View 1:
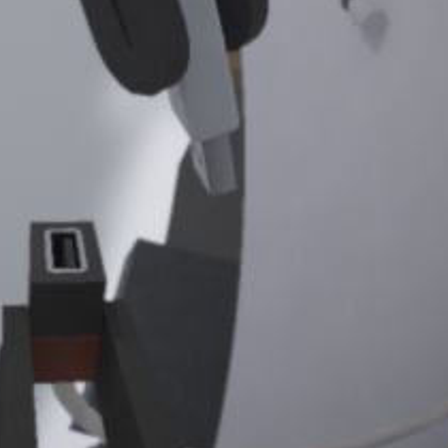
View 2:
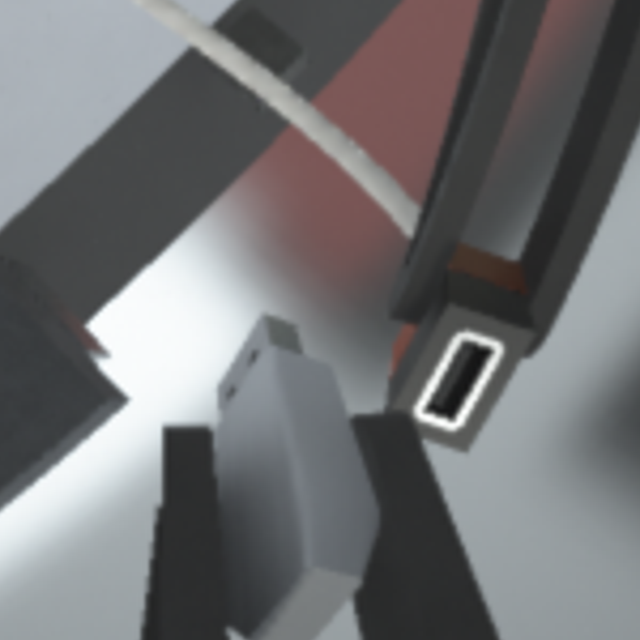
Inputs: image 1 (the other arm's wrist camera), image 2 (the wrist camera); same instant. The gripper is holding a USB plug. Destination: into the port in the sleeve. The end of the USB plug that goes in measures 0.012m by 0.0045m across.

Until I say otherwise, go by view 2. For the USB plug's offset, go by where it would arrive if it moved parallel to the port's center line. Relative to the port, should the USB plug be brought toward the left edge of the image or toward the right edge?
It should be brought toward the right edge.
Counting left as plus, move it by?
-25 mm
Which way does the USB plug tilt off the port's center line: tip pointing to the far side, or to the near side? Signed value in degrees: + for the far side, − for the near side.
-3
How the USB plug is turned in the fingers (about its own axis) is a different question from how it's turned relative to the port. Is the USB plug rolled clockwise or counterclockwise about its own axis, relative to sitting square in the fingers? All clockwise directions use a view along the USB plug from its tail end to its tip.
clockwise
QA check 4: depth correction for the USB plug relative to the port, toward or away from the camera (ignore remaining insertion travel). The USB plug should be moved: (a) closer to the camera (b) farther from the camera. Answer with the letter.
b
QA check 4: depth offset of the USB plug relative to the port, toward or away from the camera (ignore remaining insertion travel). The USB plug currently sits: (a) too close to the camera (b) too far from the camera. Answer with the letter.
a
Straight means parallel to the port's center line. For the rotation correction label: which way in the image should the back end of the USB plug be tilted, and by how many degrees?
Left, 16°
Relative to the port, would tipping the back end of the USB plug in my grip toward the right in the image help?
No
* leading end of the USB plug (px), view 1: (214, 177)
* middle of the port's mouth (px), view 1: (65, 249)
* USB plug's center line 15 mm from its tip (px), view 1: (200, 102)
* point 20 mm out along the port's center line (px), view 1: (70, 149)
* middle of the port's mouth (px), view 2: (458, 381)
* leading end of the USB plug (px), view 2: (255, 356)
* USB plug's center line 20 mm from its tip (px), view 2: (273, 452)
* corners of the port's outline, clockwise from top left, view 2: (462, 337), (496, 348), (454, 423), (420, 412)
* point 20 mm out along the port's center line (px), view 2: (459, 458)
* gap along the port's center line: 13 mm
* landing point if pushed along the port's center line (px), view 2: (273, 316)
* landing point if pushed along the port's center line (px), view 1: (204, 237)
